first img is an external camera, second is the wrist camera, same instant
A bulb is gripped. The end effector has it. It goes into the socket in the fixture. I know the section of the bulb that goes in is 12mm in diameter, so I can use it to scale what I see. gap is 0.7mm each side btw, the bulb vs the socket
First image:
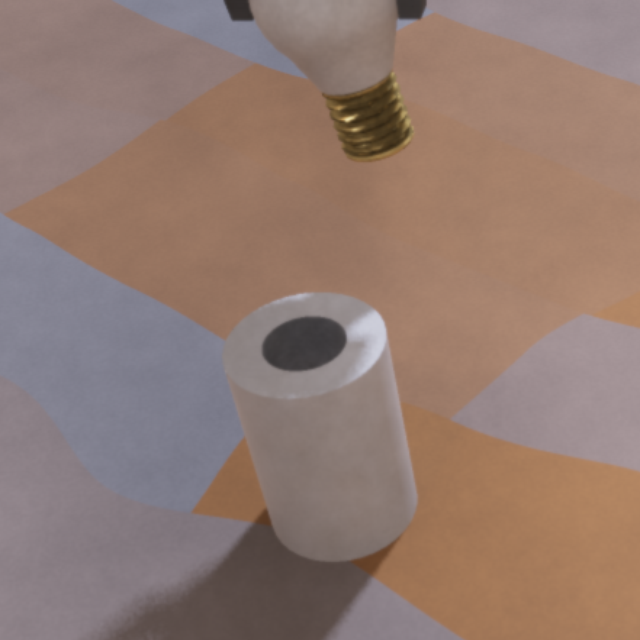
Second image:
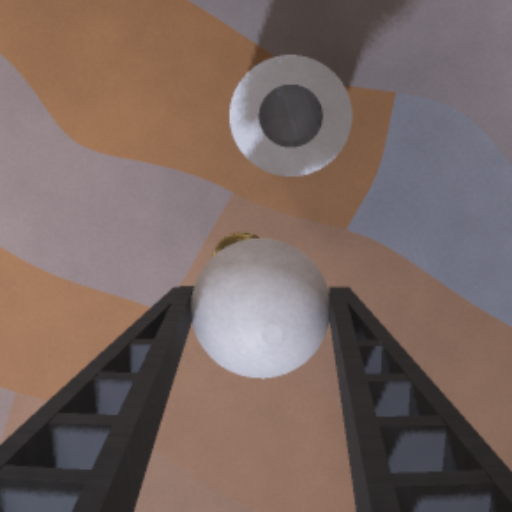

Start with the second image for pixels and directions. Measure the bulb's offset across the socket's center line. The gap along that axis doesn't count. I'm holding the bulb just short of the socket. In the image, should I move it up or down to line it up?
up
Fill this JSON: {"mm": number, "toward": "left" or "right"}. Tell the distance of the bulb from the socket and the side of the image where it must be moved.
{"mm": 10, "toward": "right"}
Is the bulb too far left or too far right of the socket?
left
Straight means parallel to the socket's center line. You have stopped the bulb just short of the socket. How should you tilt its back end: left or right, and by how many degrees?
Left, 10°
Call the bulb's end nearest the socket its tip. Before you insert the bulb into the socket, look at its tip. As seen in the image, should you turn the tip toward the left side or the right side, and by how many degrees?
The right side, 10 degrees
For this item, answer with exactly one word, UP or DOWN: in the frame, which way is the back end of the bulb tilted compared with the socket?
DOWN
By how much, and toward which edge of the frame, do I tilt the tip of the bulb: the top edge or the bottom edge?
2° toward the bottom edge
